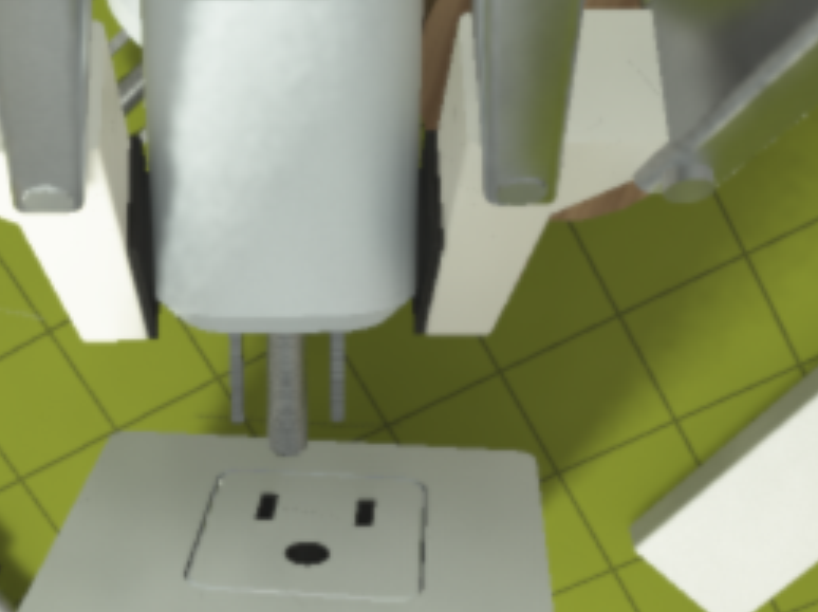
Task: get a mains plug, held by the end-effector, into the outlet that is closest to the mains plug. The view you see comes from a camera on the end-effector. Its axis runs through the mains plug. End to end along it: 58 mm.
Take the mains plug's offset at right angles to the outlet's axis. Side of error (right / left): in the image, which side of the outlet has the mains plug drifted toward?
Left
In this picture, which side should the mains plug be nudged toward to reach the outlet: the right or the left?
It should be nudged toward the right.
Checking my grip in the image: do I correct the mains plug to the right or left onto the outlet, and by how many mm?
Right, 3.2 mm
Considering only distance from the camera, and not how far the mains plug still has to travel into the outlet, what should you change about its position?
Move it closer to the camera
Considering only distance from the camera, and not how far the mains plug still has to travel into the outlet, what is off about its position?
It is too far from the camera
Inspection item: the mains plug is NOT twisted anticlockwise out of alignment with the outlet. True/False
False
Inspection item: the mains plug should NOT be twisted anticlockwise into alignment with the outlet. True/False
True
